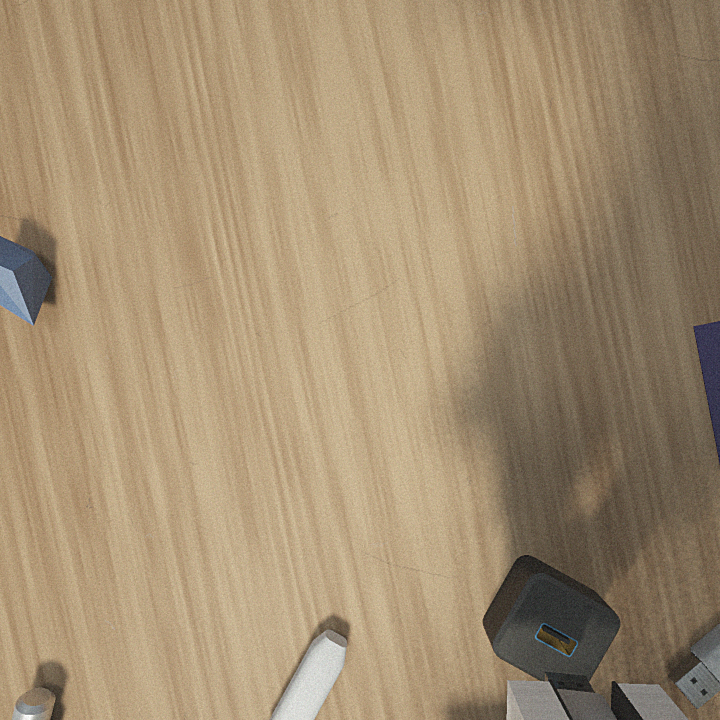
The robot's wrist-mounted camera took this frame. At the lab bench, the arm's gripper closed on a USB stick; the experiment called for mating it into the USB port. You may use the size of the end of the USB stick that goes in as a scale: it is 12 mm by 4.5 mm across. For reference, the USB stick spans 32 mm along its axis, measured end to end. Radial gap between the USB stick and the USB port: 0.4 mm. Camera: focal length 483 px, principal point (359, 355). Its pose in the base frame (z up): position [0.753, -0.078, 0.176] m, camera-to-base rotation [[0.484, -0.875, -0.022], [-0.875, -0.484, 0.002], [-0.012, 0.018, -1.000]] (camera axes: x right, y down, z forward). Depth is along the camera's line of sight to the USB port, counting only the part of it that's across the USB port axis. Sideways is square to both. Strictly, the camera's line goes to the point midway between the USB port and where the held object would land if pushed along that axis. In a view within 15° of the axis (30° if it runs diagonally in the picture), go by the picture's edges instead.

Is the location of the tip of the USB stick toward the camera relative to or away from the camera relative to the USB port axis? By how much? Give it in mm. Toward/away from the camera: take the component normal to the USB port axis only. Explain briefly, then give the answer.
Tip at (565, 680), USB port at (556, 639)
Gap along the axis ≈ 10.9 mm
Pushed straight in, it lands at (551, 657)
Its miss has a component of 12.9 px away from the camera
Scale that way ≈ 3.04 px/mm
Offset = 12.9 / 3.04 = 4.2 mm
=> away, 4.2 mm

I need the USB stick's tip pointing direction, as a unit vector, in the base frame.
[-0.01, -0.16, -0.99]

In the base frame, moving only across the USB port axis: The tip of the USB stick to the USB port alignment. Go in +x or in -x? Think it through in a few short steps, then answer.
Move right ≈ 4.5 mm, along [0.87, -0.48, 0.00]
Move away from the camera ≈ -4.2 mm, along [-0.48, -0.87, 0.00]
x: 4.5 × 0.87 + -4.2 × -0.48 = 5.9 mm
=> +x

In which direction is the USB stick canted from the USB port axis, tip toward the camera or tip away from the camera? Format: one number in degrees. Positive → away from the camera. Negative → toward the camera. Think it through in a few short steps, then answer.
Tip at (565, 680)
10 mm back along its center line: (575, 701)
If it were straight, that would be at (580, 705)
The difference has a component of 5.2 px toward the camera
At about 3.5 px/mm, that's 5.2 / 3.5 = 1.5 mm
Its rear end leans asin(1.5 / 10) = 9° that way, so its tip points away from the camera
=> +9

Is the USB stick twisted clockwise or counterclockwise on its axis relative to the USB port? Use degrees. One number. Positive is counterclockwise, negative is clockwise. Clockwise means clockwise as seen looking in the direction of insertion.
+28

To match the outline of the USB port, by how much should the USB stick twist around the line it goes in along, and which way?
Clockwise, 28°.

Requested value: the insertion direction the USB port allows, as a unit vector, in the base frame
[0.00, 0.00, -1.00]

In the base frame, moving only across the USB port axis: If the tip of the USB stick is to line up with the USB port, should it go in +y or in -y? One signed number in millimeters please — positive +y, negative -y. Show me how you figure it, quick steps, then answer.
Move right ≈ 4.5 mm, along [0.87, -0.48, 0.00]
Move away from the camera ≈ -4.2 mm, along [-0.48, -0.87, 0.00]
y: 4.5 × -0.48 + -4.2 × -0.87 = 1.5 mm
=> +1.5

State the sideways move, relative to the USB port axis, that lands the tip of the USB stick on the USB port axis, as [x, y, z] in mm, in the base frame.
[6.0, 1.5, 0.0]

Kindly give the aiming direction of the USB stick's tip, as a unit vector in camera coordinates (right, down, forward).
[0.15, 0.07, 0.99]

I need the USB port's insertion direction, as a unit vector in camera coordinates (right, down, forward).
[0.01, -0.02, 1.00]
